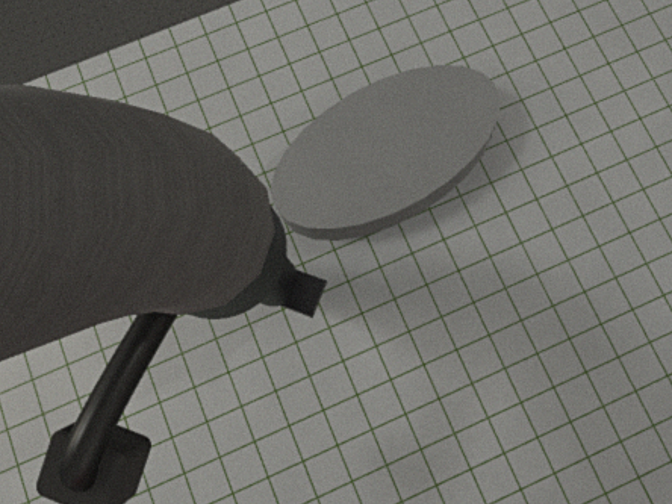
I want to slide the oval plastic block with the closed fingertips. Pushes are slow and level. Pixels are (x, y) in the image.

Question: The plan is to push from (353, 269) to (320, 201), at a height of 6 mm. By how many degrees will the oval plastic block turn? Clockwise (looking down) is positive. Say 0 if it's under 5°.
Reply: 22
